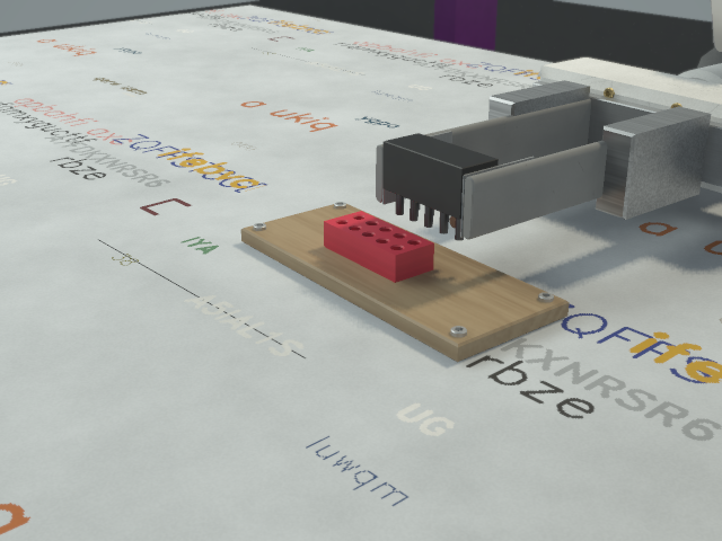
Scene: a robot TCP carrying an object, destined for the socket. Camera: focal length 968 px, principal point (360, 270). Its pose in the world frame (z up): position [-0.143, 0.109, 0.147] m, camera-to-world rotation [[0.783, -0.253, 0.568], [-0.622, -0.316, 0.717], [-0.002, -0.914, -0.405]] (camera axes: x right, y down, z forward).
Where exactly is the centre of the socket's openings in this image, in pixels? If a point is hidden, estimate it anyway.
(377, 231)
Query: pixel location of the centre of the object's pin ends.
(436, 223)
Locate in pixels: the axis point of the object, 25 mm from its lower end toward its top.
(438, 157)
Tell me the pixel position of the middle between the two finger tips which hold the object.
(420, 190)
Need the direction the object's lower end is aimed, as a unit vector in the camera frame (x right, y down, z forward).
[0.00, 0.91, 0.40]
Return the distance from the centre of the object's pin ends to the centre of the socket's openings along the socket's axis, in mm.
3.9 mm
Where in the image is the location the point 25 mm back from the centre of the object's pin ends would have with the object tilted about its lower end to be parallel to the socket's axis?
(438, 157)
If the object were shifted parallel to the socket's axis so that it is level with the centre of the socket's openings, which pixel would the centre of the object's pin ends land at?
(436, 233)
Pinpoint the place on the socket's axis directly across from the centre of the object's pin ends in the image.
(377, 221)
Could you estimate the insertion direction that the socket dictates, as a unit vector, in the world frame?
[0.00, 0.00, -1.00]
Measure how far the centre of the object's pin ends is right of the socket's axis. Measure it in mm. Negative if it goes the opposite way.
21.5
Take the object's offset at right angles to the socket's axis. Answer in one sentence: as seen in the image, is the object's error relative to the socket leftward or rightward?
Its error is rightward.
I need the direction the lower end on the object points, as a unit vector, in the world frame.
[0.00, 0.00, -1.00]
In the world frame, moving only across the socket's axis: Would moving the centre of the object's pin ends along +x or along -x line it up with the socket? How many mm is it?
-x, 15.6 mm
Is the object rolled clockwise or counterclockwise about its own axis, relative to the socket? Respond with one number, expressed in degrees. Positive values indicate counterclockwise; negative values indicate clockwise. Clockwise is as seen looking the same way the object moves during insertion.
0
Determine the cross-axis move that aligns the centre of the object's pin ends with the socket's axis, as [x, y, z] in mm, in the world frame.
[-15.6, 14.8, 0.0]
